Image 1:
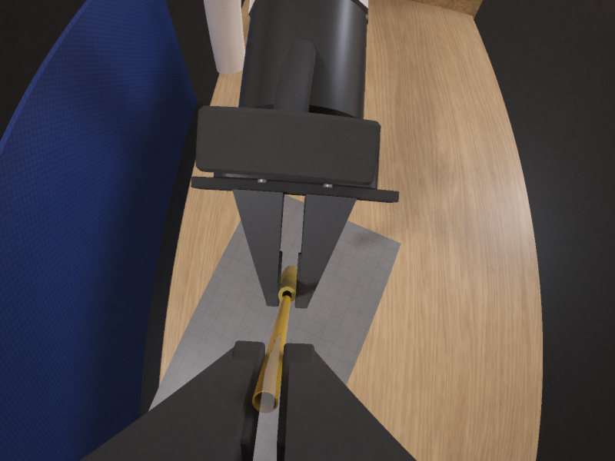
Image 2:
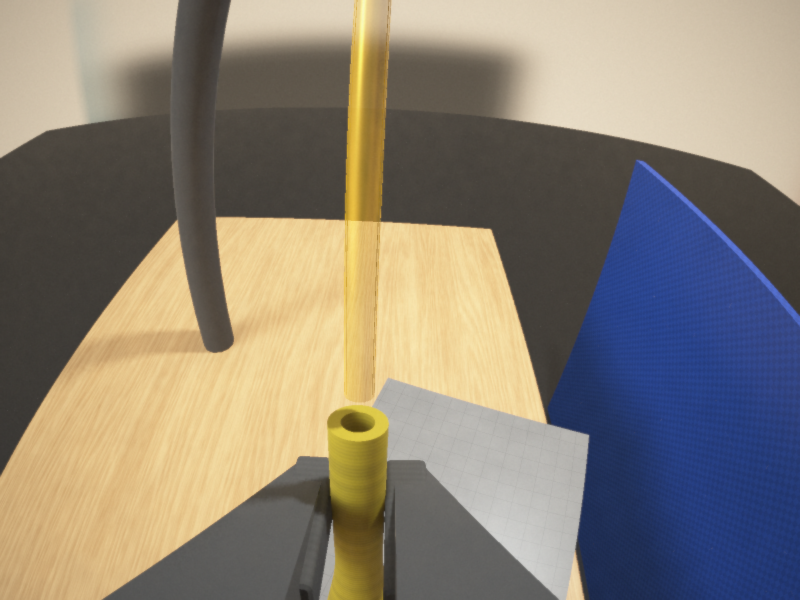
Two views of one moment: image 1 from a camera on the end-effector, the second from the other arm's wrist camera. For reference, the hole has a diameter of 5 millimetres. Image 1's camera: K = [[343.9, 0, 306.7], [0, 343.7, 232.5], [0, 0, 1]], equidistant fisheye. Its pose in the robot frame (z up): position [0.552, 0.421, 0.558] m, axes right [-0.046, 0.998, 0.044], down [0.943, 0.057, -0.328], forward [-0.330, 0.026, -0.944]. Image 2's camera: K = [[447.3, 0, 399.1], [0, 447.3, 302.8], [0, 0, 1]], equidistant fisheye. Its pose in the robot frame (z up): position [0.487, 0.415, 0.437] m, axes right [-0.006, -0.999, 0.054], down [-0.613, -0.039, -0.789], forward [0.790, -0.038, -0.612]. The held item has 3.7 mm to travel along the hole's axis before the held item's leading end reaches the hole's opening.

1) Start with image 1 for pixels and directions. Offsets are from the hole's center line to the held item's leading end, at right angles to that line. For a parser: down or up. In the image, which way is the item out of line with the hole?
down
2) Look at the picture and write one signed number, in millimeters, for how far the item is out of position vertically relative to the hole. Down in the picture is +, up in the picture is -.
+1.7 mm
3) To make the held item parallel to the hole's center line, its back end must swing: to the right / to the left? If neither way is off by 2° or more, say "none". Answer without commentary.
none
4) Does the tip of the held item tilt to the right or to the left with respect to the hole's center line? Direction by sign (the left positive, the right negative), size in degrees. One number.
0
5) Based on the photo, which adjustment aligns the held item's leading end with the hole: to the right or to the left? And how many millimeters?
0.2 mm right
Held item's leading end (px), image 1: (286, 299)
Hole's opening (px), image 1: (287, 295)
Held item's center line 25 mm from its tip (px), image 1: (284, 308)
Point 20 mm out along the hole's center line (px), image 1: (285, 301)
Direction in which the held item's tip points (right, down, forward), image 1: [-0.03, 0.04, 1.00]
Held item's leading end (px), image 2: (359, 394)
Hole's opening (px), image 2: (357, 422)
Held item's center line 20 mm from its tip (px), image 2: (361, 256)
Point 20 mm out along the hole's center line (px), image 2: (359, 289)
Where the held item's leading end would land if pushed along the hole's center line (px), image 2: (359, 415)
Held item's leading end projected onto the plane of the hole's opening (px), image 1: (286, 298)
